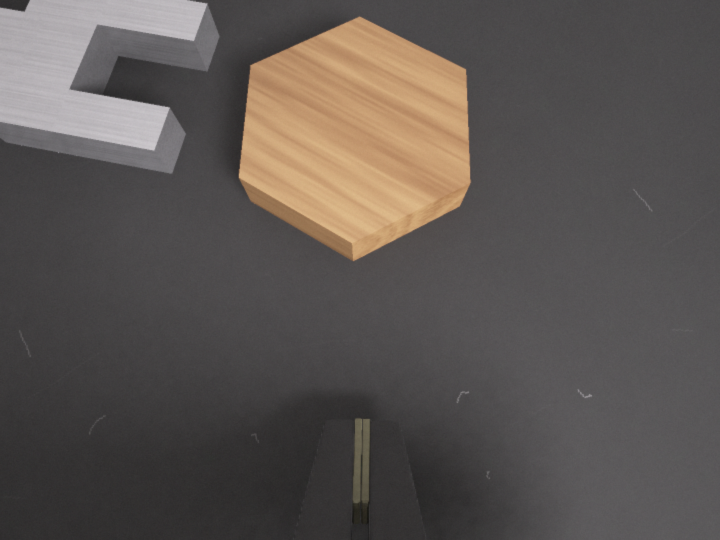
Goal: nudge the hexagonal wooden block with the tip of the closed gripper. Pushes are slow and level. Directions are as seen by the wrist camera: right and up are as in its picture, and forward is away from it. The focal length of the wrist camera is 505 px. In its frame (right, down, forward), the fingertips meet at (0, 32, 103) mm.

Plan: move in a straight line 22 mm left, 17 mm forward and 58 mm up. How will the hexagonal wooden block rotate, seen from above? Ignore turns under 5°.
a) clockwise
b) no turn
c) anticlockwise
a

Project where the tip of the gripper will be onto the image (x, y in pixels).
(270, 163)
